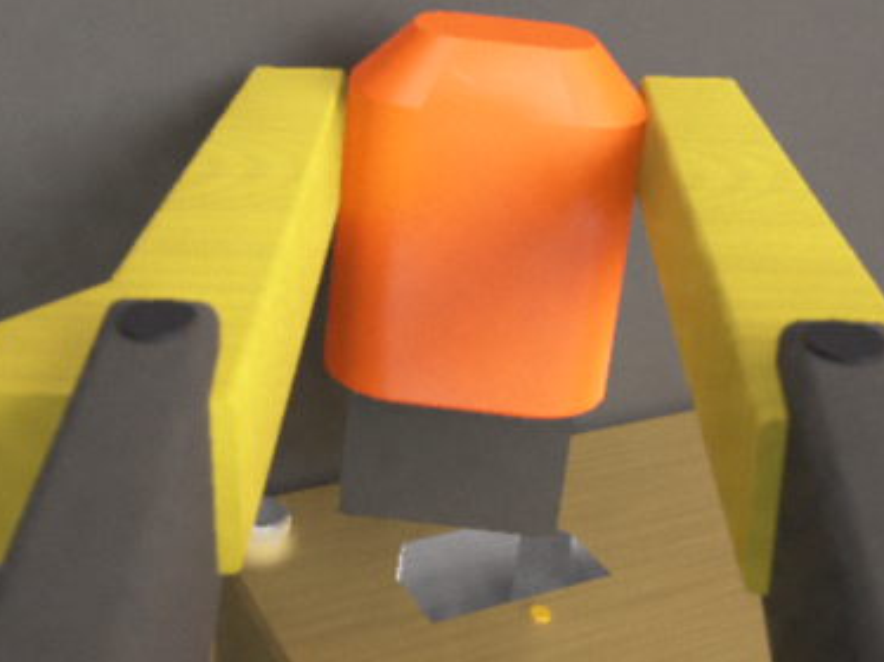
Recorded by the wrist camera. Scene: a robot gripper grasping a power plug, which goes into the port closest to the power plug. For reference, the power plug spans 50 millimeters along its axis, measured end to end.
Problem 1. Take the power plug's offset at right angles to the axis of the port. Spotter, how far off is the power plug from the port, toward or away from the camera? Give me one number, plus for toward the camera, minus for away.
+1 mm
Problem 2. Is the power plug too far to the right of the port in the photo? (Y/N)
N
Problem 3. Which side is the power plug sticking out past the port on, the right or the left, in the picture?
left
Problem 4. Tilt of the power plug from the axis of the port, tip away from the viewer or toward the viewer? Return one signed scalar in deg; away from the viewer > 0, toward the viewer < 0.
0
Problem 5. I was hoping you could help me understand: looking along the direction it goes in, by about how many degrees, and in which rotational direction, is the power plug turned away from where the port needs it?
31° clockwise
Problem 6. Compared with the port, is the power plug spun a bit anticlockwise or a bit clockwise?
clockwise
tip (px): (447, 492)
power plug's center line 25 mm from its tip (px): (475, 274)
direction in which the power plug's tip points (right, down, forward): [-0.10, 0.95, 0.28]
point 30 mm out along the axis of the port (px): (529, 308)
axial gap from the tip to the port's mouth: 0.8 cm
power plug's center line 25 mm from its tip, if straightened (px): (475, 274)
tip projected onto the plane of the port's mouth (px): (439, 561)
